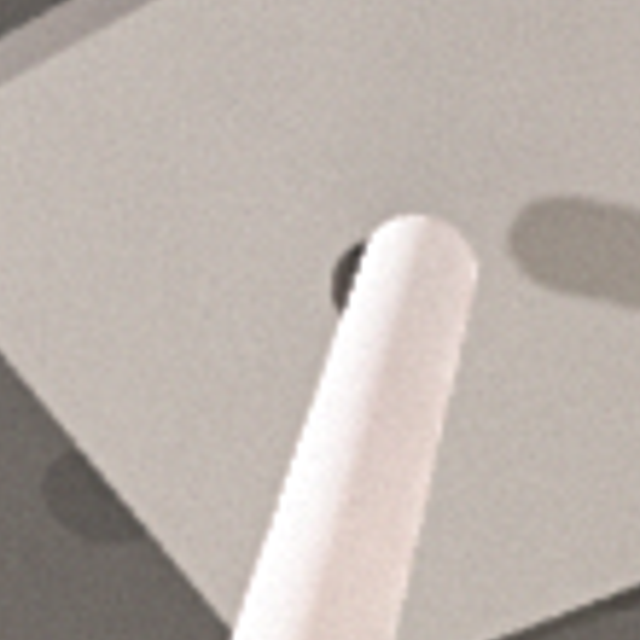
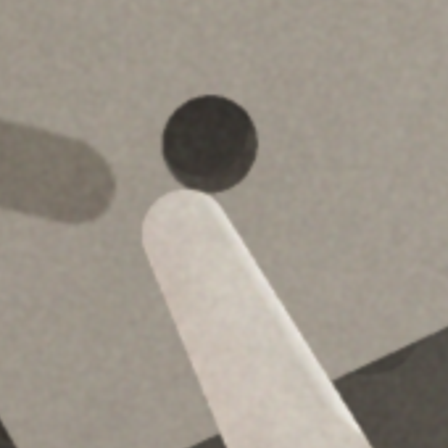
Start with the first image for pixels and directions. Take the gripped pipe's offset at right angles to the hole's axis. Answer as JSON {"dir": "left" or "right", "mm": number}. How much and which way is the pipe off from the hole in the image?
{"dir": "right", "mm": 3.5}

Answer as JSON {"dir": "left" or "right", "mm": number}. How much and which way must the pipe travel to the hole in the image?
{"dir": "left", "mm": 3.5}

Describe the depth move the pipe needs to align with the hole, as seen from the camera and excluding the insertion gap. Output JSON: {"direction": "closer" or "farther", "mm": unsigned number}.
{"direction": "farther", "mm": 11.5}

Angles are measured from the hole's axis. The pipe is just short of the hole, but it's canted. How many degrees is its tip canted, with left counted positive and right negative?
-6.1°

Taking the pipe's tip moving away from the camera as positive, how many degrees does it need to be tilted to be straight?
-4.4°
